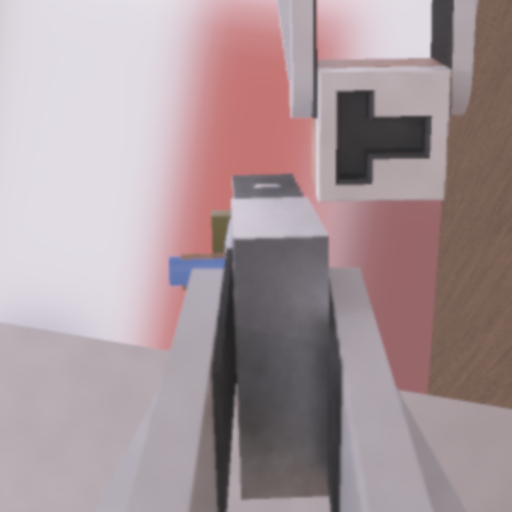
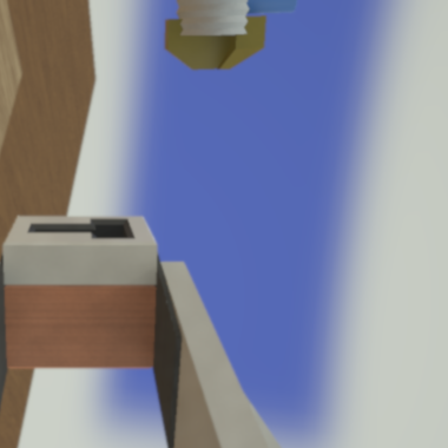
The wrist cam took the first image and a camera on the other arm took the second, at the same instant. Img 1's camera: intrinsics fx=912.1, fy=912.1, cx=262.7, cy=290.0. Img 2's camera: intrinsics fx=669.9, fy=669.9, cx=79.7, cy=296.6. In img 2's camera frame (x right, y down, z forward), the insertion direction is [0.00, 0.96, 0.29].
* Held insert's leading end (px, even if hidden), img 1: (260, 252)
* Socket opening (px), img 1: (383, 138)
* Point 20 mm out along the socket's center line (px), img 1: (397, 158)
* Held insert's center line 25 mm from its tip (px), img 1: (267, 287)
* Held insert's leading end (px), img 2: (209, 69)
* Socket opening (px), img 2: (80, 227)
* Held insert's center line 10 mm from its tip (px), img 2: (211, 15)
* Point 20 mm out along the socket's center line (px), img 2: (80, 121)
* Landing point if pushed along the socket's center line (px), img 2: (201, 214)
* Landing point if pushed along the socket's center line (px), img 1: (259, 208)
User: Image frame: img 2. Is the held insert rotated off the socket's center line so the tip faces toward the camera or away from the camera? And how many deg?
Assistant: 5 degrees away
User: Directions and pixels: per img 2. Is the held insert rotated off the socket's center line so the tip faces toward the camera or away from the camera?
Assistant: Away
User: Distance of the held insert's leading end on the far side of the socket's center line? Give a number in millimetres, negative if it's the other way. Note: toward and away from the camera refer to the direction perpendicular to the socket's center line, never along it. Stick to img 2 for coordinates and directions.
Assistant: 17.2
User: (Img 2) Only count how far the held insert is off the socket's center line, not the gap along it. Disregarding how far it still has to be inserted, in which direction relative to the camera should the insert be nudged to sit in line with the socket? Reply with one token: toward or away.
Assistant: toward
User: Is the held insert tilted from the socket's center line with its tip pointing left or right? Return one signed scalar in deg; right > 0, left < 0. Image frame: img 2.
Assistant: 1
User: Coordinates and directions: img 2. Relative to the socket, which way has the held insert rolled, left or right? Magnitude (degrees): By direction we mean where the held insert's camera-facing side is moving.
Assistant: 0 degrees
